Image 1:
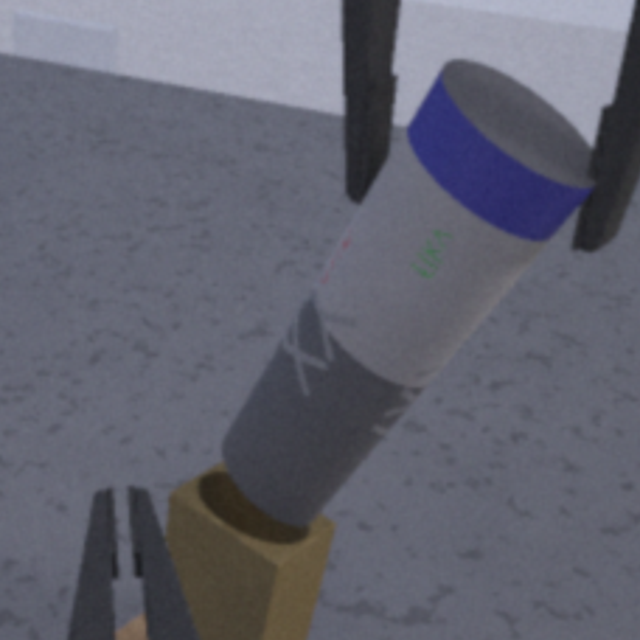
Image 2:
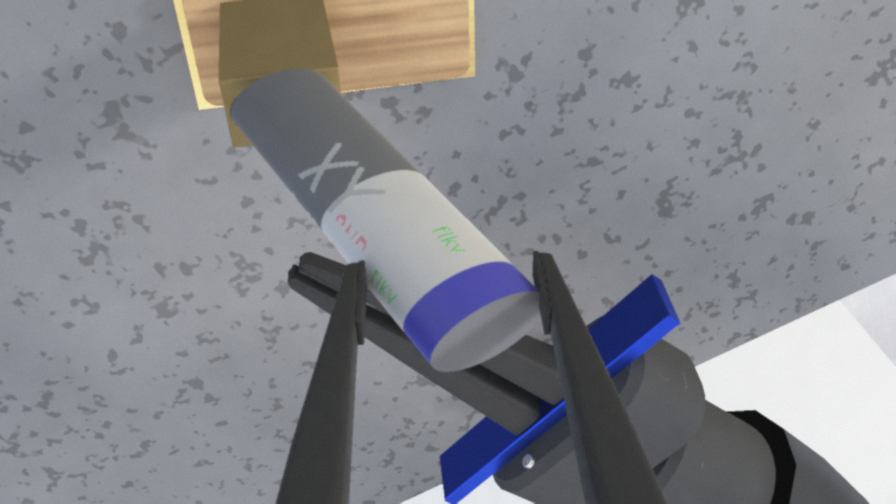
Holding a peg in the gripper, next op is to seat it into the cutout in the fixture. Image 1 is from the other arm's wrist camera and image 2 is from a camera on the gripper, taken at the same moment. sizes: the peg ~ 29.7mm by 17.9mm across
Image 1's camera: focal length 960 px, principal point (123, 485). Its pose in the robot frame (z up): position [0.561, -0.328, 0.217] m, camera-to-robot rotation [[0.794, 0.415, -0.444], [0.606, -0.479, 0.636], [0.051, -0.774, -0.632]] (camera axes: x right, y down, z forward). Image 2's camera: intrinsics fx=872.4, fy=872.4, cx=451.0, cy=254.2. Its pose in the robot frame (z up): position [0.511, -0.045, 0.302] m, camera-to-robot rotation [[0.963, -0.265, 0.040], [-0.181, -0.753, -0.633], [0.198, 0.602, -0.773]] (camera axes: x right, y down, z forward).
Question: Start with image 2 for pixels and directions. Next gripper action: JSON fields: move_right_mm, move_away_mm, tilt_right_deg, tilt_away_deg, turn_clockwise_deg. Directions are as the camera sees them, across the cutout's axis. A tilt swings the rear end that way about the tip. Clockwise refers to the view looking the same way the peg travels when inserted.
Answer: {"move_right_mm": 1.0, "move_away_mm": 5.9, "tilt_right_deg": -22, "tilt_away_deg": -4, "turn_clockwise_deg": 0}
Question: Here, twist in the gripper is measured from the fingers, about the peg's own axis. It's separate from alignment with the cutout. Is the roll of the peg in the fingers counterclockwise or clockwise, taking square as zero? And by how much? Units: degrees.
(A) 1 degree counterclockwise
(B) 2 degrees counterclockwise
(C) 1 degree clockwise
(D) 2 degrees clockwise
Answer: D
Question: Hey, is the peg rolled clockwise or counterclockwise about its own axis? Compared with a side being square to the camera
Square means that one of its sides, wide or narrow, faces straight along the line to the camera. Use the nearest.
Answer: clockwise
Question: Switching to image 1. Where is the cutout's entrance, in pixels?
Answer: (252, 506)
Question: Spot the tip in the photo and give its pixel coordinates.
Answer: (269, 476)
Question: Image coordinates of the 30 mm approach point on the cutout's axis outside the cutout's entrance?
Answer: (270, 402)
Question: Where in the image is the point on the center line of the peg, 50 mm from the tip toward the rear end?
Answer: (361, 346)
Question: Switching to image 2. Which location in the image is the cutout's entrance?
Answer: (284, 108)
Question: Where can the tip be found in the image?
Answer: (280, 99)
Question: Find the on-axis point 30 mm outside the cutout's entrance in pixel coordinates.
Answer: (290, 162)
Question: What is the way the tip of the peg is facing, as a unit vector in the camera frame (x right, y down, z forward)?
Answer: [-0.54, -0.58, 0.61]
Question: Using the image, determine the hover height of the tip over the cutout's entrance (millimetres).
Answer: 5.6 mm
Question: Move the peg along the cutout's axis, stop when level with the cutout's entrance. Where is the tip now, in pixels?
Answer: (279, 90)
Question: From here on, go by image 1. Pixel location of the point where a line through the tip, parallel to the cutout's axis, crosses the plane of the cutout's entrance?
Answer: (266, 494)
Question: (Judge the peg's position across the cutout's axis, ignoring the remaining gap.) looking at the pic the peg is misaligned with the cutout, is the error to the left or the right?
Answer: to the right
